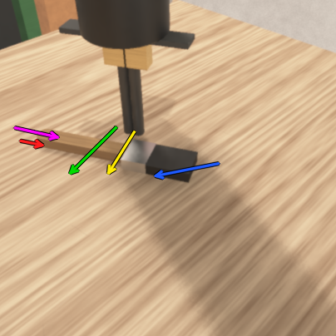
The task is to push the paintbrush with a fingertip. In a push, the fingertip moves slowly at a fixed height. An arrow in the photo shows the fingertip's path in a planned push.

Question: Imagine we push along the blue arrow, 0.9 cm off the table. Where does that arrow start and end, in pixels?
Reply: From [218, 163] to [155, 175]

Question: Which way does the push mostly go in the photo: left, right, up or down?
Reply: left

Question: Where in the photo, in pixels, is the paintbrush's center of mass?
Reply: [124, 153]

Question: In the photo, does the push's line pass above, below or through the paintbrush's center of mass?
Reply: Below it

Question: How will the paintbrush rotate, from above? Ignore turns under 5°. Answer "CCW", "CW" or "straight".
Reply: CW
